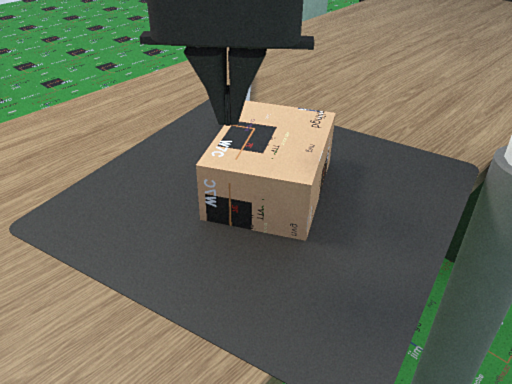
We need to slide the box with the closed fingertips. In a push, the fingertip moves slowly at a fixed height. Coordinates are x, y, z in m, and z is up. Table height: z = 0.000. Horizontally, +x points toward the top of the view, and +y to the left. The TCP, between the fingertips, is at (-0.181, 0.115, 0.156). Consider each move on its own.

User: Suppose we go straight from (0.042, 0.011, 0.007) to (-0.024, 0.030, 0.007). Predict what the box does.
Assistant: It slides, and turns clockwise by about 10° (seen from above).

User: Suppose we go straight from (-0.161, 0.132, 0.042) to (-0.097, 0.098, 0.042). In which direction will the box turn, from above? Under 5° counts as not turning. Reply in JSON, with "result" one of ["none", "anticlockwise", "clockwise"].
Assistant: {"result": "none"}

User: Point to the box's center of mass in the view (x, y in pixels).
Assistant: (271, 163)

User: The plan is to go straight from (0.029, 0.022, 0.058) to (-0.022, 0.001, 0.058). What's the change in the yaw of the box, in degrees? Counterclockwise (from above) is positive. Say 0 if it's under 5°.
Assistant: -22

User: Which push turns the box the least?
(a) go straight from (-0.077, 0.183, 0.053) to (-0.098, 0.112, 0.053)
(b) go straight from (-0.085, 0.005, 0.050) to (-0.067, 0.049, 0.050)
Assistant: (b)

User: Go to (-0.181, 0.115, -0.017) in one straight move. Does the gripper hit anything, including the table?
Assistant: Yes.

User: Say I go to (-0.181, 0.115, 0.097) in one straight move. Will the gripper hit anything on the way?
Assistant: No

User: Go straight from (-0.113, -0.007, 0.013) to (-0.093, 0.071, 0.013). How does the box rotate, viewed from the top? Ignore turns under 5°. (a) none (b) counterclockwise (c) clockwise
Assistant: c
